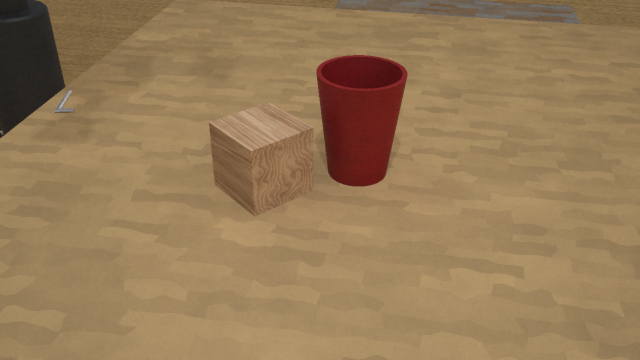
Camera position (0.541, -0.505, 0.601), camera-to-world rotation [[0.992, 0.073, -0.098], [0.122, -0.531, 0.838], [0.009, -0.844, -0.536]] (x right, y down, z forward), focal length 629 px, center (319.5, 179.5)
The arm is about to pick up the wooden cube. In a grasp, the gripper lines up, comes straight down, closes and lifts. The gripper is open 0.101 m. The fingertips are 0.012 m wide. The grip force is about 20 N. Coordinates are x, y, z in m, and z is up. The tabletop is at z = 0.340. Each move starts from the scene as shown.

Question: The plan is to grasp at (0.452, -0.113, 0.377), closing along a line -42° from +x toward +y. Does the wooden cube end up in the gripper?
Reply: Yes

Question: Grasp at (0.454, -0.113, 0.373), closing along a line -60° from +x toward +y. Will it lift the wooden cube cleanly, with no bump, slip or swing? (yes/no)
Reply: yes

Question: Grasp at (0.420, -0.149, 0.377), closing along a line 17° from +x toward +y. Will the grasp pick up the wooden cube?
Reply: No

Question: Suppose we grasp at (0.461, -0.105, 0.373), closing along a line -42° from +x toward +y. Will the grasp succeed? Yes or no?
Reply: Yes

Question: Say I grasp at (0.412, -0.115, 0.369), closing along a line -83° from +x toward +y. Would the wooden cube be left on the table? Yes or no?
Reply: Yes

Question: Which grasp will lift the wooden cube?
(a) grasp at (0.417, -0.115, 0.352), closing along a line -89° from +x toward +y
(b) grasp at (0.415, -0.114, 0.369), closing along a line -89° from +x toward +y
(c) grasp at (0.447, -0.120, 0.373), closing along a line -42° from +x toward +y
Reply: (c)
